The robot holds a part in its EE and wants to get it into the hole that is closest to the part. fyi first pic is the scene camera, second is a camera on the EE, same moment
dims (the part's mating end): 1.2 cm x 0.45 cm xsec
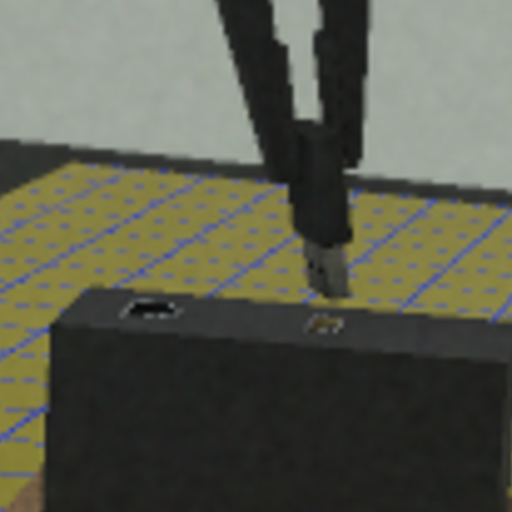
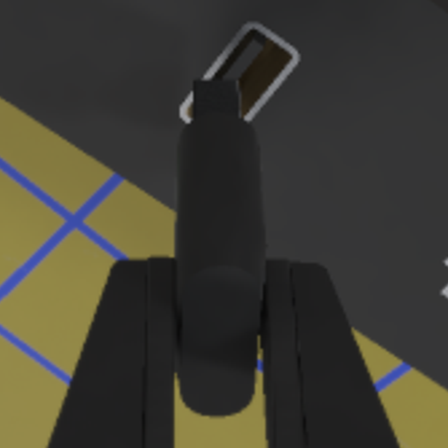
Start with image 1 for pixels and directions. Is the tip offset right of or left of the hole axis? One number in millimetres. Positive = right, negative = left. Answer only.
0.4
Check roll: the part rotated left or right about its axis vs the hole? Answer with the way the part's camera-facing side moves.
right
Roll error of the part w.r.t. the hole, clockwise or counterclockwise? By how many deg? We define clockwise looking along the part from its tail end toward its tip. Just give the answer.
31° counterclockwise
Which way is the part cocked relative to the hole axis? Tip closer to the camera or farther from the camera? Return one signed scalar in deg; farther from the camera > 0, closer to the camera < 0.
6
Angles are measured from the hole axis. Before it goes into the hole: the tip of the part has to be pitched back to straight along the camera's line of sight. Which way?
Toward the lens
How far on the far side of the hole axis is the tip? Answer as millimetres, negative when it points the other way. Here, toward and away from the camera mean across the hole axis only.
2.2
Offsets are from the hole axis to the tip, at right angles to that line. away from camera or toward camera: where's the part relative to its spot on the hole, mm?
away from camera, 2.2 mm
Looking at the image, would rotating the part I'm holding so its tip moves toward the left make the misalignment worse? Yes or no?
No
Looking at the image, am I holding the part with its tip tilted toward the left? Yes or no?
No
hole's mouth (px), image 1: [324, 324]
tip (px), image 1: [328, 292]
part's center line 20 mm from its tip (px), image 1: [318, 198]
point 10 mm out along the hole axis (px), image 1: [327, 276]
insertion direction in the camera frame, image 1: [-0.07, 0.99, 0.13]
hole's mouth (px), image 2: [237, 85]
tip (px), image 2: [213, 131]
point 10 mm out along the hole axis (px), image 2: [220, 137]
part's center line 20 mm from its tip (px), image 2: [216, 245]
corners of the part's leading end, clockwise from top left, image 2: [193, 77], [239, 78], [233, 183], [189, 182]
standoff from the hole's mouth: 6.2 mm
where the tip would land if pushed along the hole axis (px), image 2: [224, 99]
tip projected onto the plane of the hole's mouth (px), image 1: [327, 322]
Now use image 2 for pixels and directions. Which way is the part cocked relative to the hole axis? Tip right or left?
left
